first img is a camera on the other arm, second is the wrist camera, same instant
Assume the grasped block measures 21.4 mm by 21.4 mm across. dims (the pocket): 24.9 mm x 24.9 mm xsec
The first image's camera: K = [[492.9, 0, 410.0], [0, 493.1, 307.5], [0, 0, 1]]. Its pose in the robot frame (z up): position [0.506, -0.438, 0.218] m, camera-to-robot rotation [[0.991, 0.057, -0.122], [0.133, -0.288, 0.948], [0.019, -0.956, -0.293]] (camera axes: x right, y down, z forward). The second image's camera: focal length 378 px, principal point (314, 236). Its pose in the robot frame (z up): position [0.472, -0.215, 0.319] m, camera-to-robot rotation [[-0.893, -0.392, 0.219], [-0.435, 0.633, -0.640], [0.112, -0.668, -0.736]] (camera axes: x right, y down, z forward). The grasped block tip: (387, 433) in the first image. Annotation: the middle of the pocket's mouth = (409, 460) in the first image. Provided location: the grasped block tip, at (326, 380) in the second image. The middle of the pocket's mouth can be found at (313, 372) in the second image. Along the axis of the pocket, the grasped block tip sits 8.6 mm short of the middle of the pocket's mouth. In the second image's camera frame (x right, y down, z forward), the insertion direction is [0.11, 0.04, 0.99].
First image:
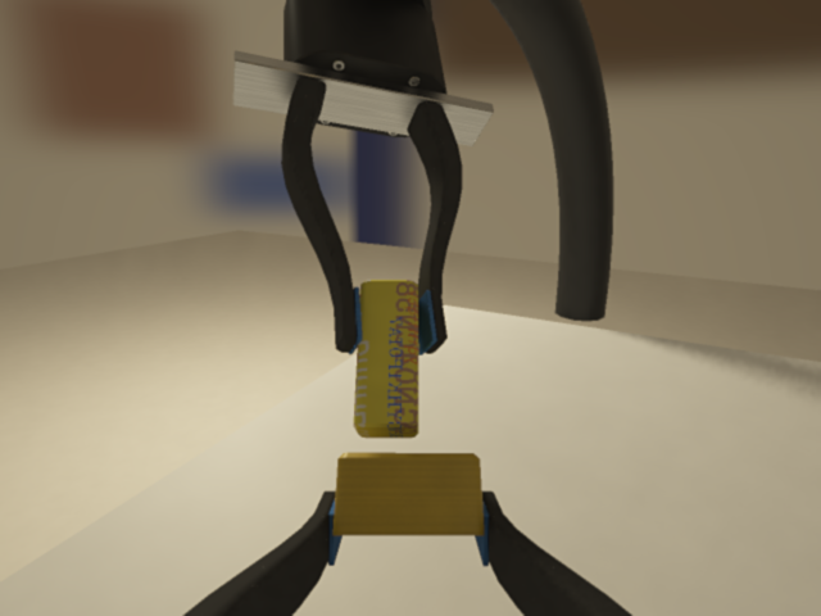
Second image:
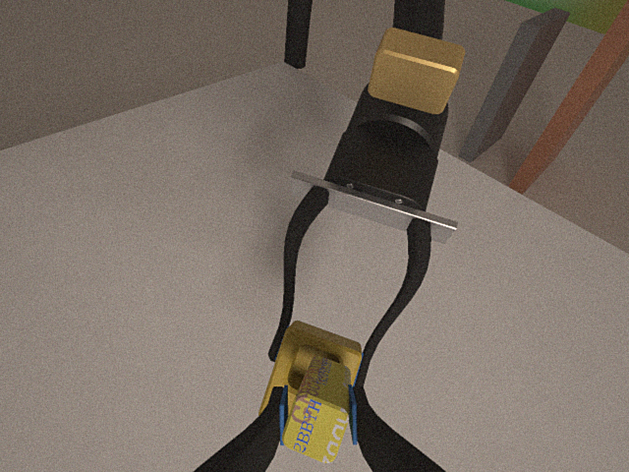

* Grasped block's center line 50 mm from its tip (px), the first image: (389, 299)
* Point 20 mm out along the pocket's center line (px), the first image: (410, 401)
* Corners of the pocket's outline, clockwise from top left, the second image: (298, 342), (342, 358), (327, 403), (283, 386)
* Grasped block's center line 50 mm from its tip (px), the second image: (315, 425)
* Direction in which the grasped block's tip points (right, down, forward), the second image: [0.11, 0.04, 0.99]
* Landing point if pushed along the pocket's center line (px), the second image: (327, 374)
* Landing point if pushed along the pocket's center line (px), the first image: (386, 459)
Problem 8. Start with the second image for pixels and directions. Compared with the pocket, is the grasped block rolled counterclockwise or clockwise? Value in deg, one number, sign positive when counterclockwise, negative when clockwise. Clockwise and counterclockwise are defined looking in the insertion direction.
-1
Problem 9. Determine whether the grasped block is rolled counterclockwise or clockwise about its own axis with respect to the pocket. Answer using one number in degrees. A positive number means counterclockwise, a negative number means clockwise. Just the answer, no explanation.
-1
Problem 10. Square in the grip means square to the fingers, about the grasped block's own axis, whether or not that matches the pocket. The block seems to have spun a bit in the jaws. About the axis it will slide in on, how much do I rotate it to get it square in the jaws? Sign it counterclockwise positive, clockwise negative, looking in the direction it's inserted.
20°
